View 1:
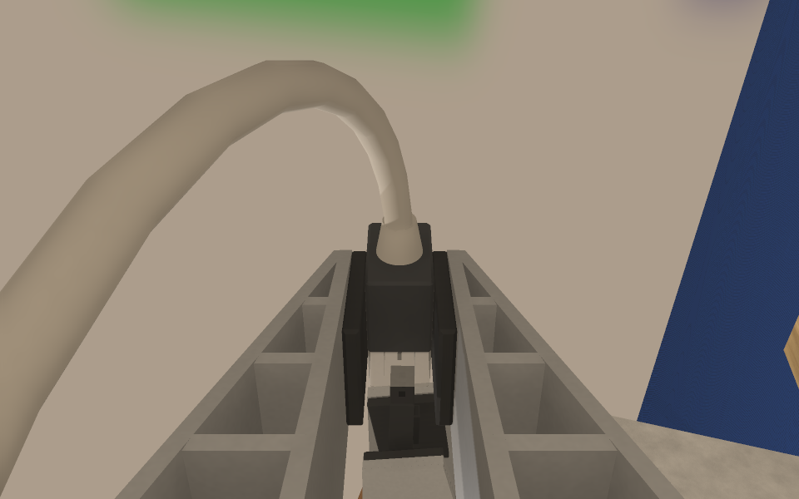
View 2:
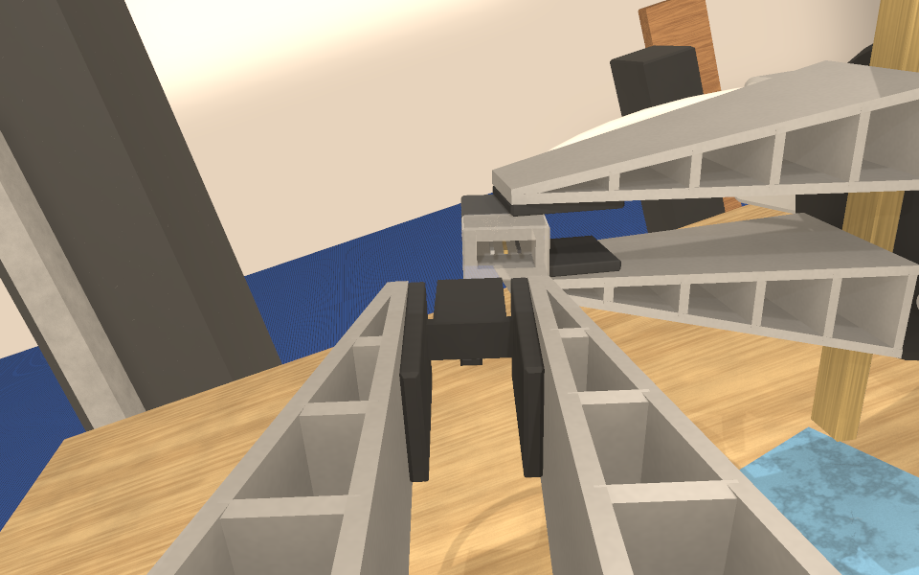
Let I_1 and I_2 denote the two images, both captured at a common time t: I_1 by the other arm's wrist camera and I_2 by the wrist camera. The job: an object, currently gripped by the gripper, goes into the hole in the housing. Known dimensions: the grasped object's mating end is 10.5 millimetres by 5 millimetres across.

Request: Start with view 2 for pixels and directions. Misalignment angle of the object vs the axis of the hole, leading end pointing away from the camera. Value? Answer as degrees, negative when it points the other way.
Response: +1
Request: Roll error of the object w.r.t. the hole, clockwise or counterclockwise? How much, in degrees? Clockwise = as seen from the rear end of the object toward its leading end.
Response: counterclockwise, 1°
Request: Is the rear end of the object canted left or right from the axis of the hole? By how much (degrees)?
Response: left, 1°
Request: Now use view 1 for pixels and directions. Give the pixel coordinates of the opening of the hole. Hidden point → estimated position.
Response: (399, 354)
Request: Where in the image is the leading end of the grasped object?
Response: (402, 384)
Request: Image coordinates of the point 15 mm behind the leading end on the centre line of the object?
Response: (401, 428)
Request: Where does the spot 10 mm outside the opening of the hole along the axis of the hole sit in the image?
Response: (399, 389)
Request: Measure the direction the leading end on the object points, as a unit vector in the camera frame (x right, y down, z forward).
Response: [0.01, -0.78, -0.63]
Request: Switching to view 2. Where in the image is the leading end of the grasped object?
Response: (470, 292)
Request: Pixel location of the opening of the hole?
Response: (506, 254)
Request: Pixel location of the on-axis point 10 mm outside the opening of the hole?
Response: (510, 273)
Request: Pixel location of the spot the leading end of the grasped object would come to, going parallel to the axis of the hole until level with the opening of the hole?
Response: (468, 258)
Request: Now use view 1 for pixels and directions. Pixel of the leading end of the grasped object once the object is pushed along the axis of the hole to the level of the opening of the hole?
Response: (402, 326)
